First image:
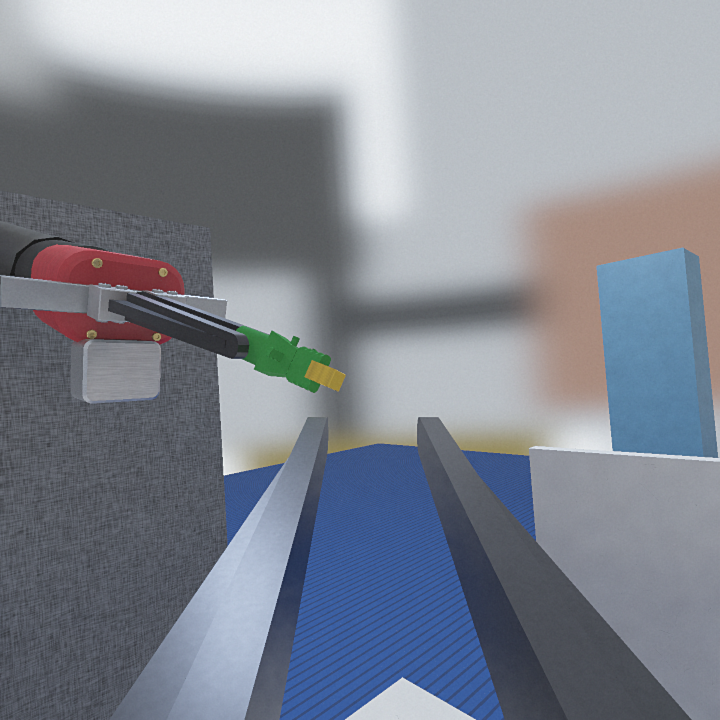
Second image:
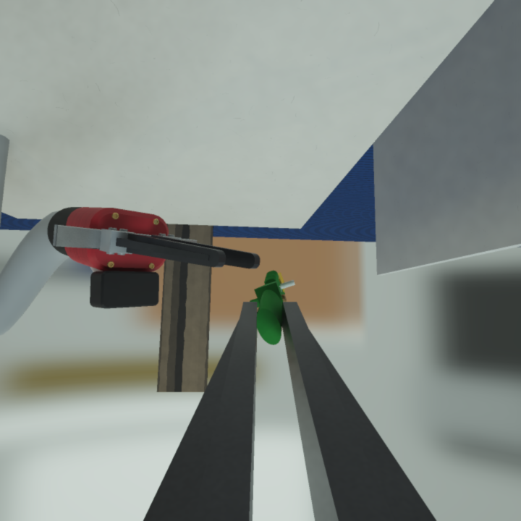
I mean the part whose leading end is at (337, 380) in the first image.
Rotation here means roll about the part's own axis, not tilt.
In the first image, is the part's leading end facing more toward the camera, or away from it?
Toward
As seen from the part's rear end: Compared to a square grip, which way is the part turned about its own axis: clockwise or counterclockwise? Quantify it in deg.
Counterclockwise, 20.1°
